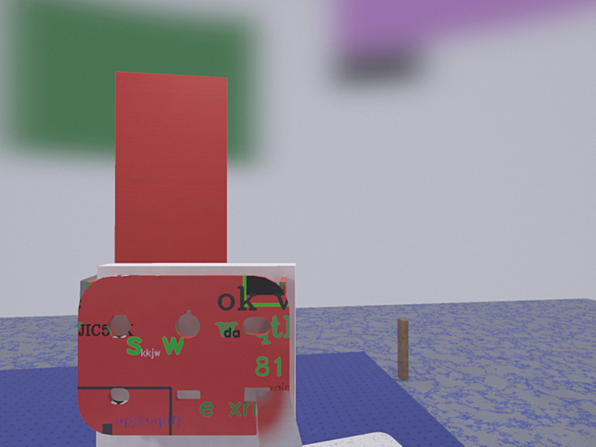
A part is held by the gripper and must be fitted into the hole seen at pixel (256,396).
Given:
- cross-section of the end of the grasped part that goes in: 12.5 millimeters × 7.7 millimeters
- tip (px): (272, 400)
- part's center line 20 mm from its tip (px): (275, 424)
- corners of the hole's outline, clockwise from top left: (243, 387), (270, 387), (270, 404), (243, 404)
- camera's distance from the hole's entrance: 21.8 cm
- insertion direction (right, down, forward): [0.00, 0.02, 1.00]
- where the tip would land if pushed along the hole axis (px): (277, 366)
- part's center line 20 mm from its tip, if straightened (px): (268, 425)
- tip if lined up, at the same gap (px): (246, 437)
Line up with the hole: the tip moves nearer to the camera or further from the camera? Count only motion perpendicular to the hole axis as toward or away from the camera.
further
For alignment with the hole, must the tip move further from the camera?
yes
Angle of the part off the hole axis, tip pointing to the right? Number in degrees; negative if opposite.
-7
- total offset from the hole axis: 0.0173 m
